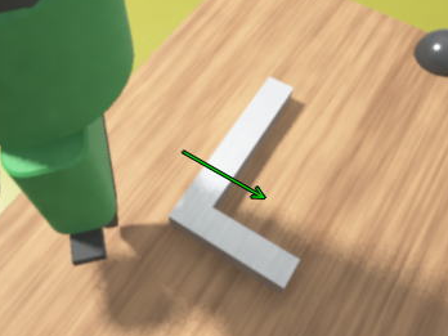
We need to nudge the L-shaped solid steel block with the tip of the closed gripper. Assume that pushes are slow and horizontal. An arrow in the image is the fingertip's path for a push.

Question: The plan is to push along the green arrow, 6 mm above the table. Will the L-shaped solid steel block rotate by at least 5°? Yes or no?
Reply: No

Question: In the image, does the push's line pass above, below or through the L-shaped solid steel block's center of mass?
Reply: Through it

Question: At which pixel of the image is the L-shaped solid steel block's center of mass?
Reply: (238, 181)

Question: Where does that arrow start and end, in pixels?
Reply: From (183, 152) to (263, 197)
